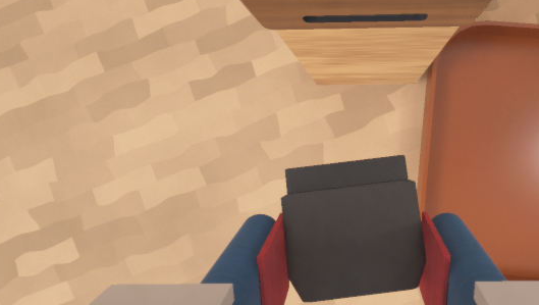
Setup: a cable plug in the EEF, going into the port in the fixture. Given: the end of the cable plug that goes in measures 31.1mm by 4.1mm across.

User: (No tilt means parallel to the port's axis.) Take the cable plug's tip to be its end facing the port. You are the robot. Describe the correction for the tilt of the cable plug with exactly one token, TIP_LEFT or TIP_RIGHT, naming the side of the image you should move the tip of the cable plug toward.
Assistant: TIP_RIGHT
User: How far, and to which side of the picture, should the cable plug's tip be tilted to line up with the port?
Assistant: 6° to the right
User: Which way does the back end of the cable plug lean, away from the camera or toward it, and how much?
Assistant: Toward the camera, 10 degrees.
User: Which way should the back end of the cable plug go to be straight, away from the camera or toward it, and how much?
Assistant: Away from the camera, 10 degrees.
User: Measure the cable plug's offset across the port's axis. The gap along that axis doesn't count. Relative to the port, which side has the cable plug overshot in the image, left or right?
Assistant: Left
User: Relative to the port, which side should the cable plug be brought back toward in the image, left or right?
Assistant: Right
